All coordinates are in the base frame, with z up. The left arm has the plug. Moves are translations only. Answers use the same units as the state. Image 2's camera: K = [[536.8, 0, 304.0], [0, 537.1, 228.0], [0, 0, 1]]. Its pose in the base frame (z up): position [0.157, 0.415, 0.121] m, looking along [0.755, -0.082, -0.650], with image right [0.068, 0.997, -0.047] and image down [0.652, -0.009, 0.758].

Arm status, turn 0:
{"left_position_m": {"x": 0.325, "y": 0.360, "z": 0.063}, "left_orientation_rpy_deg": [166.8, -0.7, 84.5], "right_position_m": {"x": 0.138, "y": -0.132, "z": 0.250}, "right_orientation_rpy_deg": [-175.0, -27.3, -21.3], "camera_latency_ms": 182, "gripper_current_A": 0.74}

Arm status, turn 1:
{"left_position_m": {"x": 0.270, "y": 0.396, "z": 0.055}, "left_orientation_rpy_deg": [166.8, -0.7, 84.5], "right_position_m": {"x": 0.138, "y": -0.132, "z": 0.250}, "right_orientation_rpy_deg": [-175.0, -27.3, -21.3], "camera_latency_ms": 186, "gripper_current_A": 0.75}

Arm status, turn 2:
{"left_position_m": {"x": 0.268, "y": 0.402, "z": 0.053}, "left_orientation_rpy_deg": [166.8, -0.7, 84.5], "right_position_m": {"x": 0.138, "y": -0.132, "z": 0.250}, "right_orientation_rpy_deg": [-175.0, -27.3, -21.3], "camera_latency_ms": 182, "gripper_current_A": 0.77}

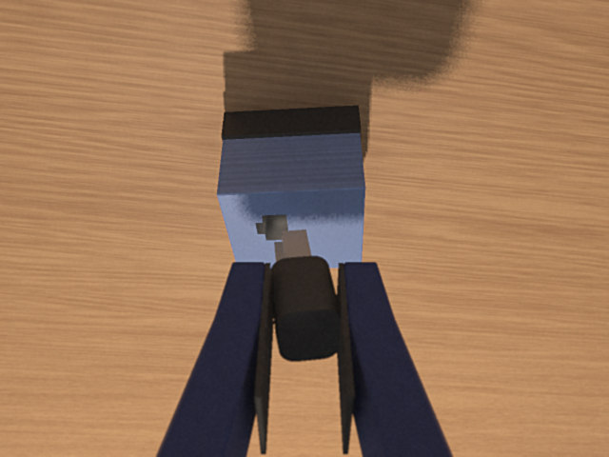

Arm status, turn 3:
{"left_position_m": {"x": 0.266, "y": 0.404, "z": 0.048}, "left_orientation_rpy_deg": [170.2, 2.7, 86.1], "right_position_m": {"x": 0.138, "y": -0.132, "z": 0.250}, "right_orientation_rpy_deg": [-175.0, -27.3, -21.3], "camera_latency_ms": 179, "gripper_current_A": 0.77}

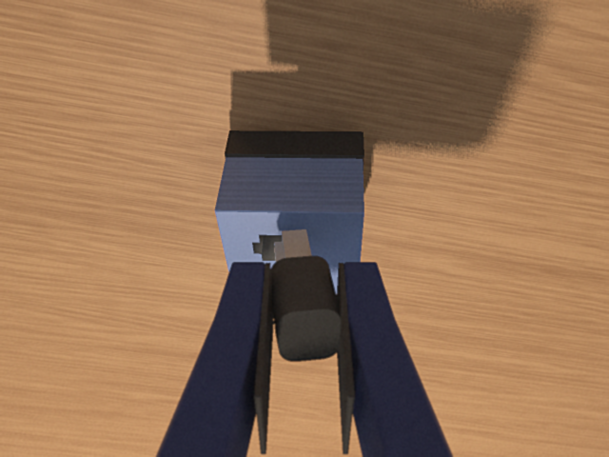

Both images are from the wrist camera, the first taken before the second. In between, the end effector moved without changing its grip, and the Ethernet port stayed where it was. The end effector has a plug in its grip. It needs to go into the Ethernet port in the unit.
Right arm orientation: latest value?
[-175.0, -27.3, -21.3]
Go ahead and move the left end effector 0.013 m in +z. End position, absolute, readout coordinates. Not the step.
{"x": 0.266, "y": 0.404, "z": 0.061}
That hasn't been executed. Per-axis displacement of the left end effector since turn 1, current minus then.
{"x": -0.004, "y": 0.008, "z": -0.007}
